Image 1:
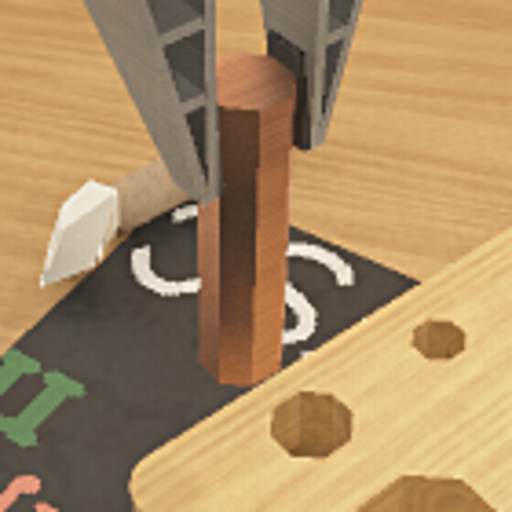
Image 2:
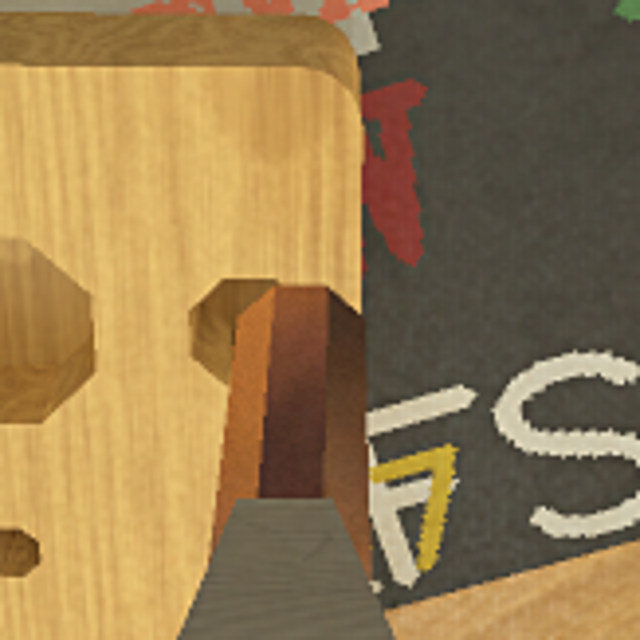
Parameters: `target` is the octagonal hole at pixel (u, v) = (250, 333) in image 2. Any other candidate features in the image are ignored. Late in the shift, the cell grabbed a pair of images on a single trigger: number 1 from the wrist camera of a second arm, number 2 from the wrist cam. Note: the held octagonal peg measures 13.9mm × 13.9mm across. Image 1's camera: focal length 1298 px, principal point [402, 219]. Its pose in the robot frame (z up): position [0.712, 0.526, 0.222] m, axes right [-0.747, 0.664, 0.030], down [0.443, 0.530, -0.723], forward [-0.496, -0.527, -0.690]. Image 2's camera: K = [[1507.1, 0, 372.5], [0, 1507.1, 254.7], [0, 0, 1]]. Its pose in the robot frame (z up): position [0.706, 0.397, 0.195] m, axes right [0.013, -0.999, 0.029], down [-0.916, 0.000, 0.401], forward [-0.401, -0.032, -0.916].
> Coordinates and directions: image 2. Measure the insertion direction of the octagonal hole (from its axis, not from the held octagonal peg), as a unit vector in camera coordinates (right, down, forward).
[-0.03, -0.40, 0.92]
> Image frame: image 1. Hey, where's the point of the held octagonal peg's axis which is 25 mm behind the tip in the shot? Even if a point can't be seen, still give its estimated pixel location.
[243, 250]
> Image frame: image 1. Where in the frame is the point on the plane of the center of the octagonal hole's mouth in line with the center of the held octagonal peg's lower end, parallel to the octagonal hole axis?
[247, 429]
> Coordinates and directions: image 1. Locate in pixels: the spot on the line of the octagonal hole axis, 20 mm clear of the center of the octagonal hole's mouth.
[309, 355]
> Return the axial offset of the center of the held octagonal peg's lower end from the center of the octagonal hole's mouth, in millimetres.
21.5
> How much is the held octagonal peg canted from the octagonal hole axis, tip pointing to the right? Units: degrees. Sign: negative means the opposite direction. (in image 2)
0
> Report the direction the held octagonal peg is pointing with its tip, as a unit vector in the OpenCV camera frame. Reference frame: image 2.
[-0.02, -0.47, 0.88]
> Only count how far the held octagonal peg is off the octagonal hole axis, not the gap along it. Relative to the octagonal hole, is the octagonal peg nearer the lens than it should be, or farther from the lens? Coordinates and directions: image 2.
Nearer
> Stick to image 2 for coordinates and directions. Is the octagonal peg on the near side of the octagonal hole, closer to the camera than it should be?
Yes
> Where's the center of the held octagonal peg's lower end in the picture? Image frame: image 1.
[241, 355]
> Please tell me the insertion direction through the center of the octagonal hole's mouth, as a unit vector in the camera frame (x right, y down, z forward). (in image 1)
[-0.03, 0.72, 0.69]
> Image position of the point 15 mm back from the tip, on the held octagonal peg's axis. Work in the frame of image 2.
[298, 417]
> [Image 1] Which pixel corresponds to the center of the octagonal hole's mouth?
[311, 424]
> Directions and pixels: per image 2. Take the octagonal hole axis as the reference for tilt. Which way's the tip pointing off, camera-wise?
Toward the camera.
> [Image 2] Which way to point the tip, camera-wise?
Away from the camera.
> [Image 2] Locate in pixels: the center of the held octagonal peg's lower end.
[301, 340]
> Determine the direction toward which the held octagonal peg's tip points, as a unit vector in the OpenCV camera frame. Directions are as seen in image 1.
[-0.10, 0.75, 0.65]
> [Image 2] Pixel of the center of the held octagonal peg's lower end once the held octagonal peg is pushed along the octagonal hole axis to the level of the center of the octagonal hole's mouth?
[304, 261]
